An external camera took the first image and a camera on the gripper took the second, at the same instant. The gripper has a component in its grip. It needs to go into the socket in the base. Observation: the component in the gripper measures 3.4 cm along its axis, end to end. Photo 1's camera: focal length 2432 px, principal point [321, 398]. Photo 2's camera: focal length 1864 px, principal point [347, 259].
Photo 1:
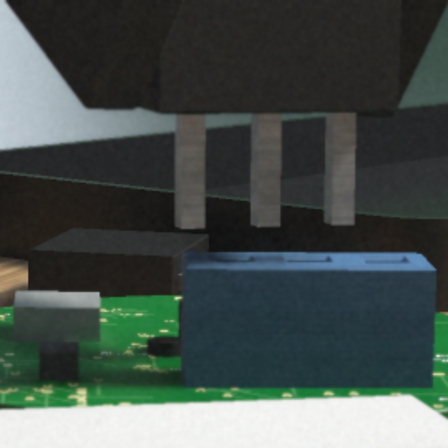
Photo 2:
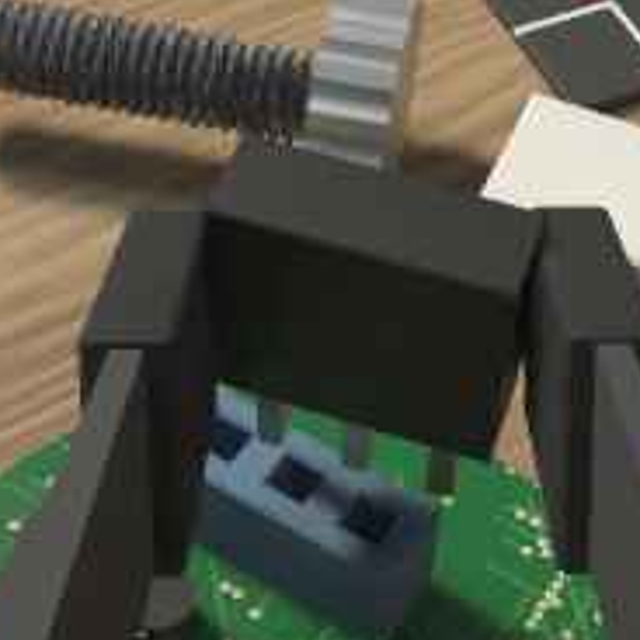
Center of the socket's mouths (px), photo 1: [307, 258]
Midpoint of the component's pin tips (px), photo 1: [265, 225]
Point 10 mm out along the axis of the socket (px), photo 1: [309, 162]
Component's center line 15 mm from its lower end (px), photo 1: [267, 76]
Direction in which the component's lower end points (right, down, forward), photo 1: [-0.02, 0.98, 0.19]
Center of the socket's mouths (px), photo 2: [296, 477]
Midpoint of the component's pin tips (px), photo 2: [356, 458]
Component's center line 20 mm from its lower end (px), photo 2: [367, 324]
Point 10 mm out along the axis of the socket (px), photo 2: [300, 414]
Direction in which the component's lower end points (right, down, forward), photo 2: [-0.04, 0.64, 0.77]
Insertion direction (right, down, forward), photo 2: [-0.05, 0.65, 0.76]
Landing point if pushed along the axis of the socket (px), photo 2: [354, 482]
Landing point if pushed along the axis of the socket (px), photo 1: [264, 262]
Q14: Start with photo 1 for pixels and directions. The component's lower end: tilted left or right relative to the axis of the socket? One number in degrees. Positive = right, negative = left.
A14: 0
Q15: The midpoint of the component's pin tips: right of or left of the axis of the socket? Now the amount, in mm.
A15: 4 mm left
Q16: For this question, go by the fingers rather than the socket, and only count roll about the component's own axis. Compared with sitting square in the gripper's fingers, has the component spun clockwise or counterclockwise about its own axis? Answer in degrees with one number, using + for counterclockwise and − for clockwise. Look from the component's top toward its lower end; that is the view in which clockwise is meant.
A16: -18
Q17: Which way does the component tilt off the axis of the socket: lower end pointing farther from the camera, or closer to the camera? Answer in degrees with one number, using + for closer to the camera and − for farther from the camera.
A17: 1
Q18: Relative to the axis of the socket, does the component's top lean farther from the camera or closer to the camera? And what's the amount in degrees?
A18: 1° farther
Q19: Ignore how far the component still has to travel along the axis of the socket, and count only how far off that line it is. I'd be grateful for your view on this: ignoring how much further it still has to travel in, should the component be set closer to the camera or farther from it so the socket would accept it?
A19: farther
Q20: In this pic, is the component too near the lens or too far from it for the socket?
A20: Too near
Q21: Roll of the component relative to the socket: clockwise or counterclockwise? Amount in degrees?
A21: 14° counterclockwise
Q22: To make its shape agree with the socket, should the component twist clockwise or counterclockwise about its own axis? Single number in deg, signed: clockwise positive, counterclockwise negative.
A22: 14
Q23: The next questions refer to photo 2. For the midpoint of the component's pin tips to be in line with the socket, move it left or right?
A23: Left
